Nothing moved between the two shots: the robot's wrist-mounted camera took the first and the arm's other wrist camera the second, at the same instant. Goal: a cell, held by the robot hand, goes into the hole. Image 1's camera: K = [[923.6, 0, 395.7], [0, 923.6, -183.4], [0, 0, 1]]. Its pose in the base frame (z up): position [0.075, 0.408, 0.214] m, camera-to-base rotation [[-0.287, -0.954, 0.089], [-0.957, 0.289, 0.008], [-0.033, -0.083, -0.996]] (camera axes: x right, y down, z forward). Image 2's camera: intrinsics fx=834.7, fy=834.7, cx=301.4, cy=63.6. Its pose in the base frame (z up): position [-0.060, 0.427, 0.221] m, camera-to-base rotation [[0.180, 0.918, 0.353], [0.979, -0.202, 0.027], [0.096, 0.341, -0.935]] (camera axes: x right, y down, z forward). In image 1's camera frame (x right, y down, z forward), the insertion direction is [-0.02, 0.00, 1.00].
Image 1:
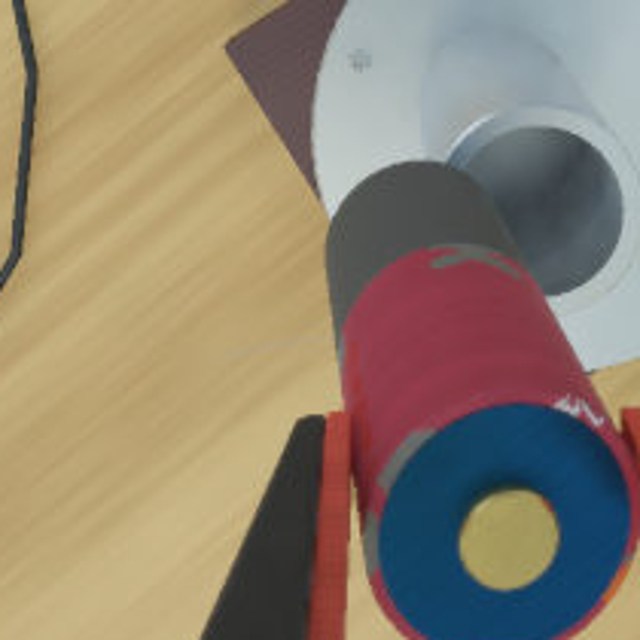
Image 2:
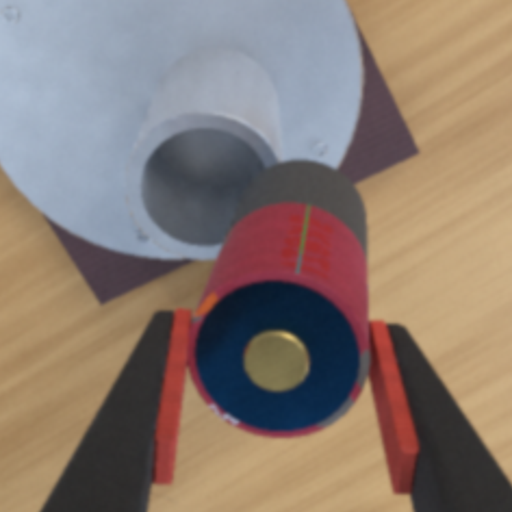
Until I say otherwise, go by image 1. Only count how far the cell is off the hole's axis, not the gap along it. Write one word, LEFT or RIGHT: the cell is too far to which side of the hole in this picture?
LEFT
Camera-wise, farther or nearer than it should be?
Nearer
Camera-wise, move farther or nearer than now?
Farther
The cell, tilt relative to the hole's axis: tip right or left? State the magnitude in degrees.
6.6 degrees left
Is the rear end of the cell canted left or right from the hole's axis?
right
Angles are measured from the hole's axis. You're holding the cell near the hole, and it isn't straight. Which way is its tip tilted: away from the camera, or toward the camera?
toward
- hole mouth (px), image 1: [538, 211]
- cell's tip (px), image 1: [414, 247]
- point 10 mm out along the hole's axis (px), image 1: [550, 240]
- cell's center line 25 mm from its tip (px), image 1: [450, 356]
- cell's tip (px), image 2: [301, 221]
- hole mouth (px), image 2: [205, 188]
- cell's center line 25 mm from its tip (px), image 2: [291, 277]
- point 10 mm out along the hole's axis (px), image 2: [202, 208]
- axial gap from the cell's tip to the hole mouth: 12 mm
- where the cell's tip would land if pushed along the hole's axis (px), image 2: [298, 195]
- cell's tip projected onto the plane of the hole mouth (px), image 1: [411, 211]
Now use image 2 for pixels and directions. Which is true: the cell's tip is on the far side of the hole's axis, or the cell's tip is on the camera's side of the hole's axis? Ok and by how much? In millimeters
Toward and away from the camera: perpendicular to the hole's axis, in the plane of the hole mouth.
2 mm to the far side
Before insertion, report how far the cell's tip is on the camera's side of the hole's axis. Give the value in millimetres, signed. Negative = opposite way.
-2
